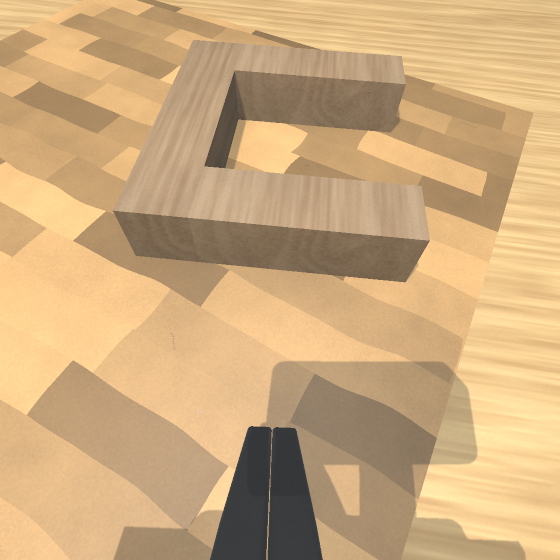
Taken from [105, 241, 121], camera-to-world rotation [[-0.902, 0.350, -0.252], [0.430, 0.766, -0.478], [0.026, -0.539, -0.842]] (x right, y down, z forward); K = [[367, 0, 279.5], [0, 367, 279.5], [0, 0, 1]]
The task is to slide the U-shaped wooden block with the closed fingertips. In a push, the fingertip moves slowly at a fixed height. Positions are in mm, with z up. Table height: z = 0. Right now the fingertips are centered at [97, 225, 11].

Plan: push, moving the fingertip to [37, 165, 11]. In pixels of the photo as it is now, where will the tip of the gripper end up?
[344, 221]

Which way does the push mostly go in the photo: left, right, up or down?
up

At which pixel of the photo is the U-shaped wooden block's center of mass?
[263, 142]

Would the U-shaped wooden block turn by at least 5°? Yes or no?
Yes

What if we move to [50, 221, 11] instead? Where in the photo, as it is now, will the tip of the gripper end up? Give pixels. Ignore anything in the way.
[401, 357]

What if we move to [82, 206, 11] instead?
[288, 355]
